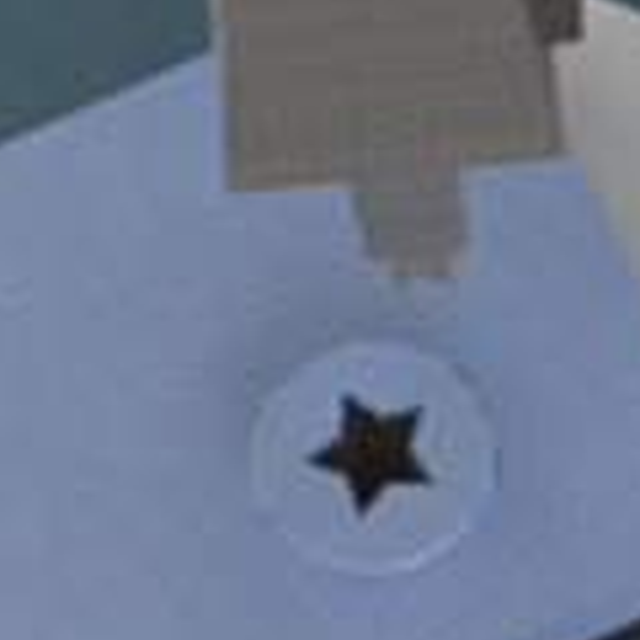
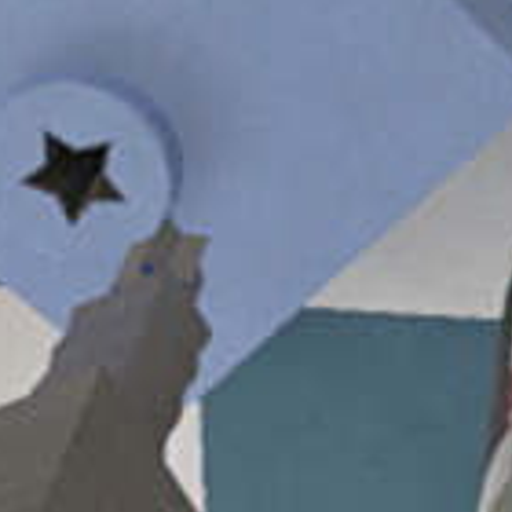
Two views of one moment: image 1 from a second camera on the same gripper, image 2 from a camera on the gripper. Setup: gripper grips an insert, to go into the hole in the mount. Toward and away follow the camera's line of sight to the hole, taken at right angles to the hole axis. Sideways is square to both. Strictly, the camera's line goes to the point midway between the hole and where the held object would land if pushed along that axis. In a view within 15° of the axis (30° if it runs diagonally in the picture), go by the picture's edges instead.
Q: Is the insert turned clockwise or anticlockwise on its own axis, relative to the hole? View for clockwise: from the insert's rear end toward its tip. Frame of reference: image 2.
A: Clockwise
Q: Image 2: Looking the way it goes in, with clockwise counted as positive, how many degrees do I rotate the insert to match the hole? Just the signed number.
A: -19
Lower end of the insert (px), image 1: [420, 252]
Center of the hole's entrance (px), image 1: [373, 451]
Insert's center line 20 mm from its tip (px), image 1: [400, 136]
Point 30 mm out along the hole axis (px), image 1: [334, 313]
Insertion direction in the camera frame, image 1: [0.00, 0.30, 0.95]
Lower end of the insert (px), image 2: [174, 250]
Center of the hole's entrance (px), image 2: [74, 176]
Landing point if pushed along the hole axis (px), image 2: [203, 184]
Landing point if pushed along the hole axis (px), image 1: [430, 309]
